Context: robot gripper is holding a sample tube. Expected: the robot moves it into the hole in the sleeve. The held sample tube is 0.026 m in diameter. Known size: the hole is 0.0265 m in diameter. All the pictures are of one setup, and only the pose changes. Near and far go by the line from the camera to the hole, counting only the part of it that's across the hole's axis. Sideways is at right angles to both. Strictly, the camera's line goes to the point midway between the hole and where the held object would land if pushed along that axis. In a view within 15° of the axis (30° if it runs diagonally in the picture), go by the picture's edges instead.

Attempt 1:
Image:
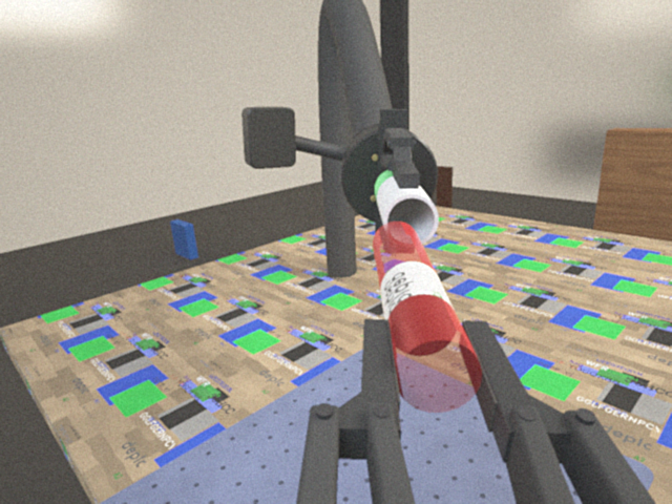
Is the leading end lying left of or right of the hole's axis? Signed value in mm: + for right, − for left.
-12.6
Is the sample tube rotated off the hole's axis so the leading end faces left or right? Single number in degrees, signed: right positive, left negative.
0
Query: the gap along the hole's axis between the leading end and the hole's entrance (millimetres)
1.4 mm

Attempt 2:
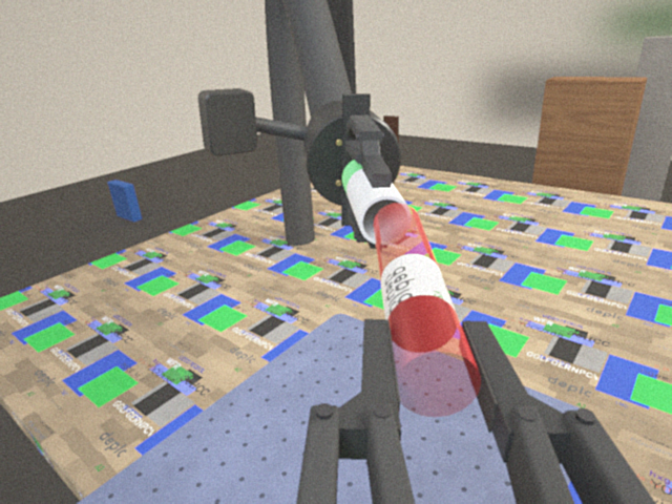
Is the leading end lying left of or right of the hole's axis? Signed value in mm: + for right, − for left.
4.6
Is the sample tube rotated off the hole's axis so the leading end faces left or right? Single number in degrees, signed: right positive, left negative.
6
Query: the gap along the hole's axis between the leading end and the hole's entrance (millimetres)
10.7 mm

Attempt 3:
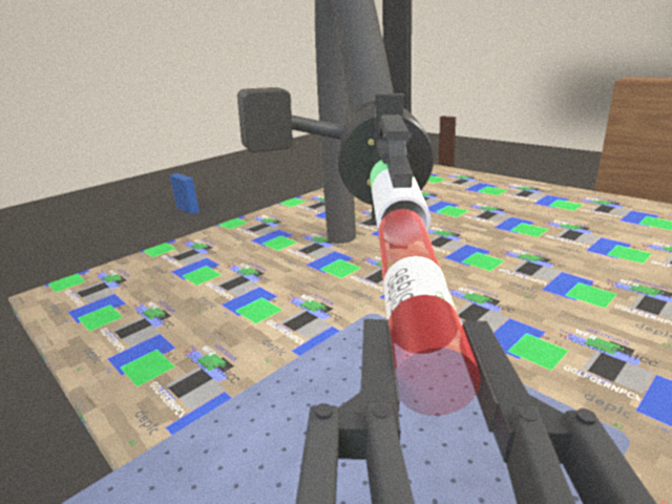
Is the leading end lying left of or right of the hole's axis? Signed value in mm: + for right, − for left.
-2.7
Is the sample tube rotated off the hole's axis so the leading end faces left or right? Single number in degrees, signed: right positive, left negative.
1
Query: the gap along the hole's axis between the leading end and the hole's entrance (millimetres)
9.2 mm

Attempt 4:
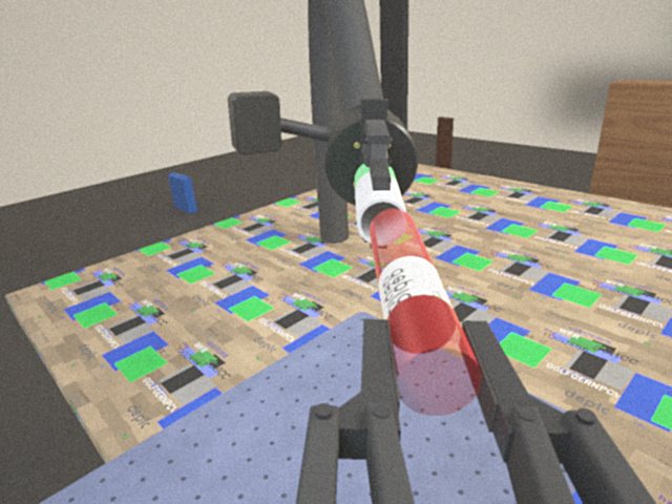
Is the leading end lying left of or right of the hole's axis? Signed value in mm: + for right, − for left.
4.7
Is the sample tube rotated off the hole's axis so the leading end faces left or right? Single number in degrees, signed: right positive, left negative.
-2
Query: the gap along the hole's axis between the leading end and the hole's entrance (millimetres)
19.9 mm
